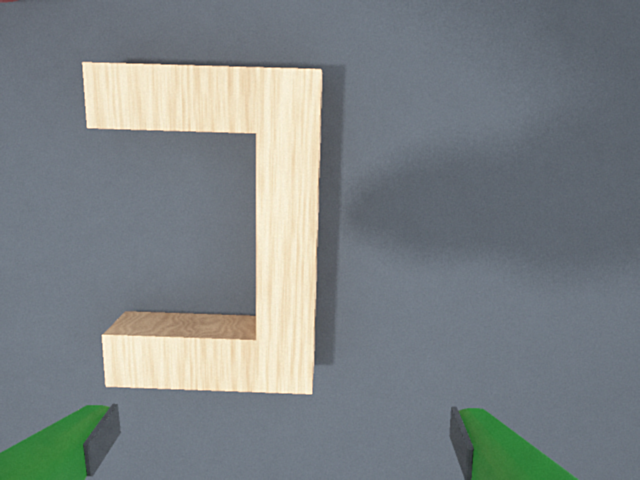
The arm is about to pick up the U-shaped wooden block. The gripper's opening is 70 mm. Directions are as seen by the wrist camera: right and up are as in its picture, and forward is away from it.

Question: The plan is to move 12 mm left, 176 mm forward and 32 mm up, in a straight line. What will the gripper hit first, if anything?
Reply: The table
